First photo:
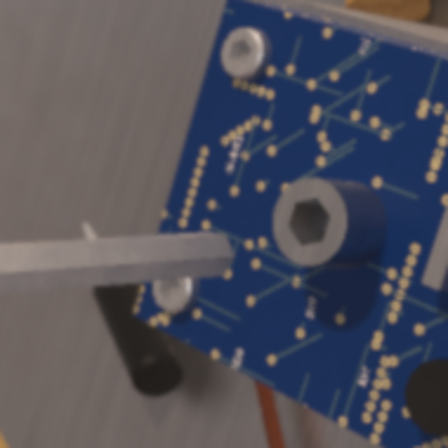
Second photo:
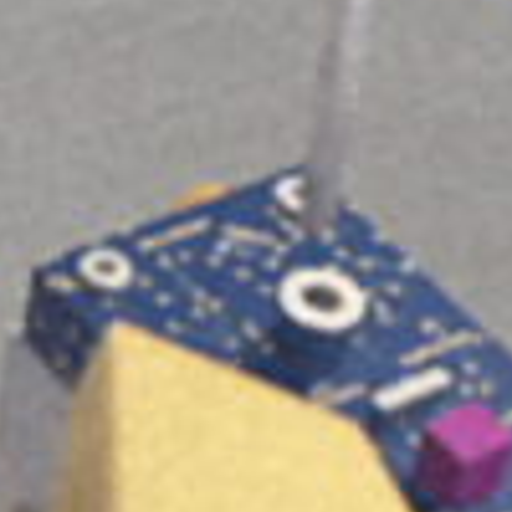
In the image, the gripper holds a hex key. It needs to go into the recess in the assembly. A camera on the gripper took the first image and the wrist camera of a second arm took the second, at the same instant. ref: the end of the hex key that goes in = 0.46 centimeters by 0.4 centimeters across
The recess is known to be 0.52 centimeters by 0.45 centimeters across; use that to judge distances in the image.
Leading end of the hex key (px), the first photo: (218, 253)
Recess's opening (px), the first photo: (309, 221)
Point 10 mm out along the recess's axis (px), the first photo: (243, 215)
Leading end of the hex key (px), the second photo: (316, 223)
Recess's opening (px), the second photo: (322, 298)
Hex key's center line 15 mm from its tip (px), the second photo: (332, 113)
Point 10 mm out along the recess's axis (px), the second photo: (340, 226)
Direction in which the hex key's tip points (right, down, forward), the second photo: [-0.07, 0.70, 0.71]
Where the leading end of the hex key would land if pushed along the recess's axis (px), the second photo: (294, 310)
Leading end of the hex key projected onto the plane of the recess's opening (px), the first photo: (298, 259)

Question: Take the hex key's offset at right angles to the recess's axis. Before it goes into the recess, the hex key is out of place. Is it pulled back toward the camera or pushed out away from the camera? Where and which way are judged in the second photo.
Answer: Pulled back

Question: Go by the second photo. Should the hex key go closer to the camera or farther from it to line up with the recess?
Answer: Farther

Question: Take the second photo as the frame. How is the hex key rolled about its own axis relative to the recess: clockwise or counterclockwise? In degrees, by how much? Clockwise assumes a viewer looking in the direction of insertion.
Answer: 16 degrees clockwise

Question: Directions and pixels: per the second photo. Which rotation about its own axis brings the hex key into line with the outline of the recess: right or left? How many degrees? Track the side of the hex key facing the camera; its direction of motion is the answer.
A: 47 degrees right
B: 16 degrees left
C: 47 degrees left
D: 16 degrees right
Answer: D

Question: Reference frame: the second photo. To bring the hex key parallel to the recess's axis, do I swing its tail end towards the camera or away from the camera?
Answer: Away

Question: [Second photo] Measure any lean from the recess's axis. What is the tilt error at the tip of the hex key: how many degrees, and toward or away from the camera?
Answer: 4° away from the camera

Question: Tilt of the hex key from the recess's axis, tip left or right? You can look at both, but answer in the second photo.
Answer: Right

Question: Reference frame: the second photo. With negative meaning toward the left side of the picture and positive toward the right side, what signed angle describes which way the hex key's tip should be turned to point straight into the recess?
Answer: -4°
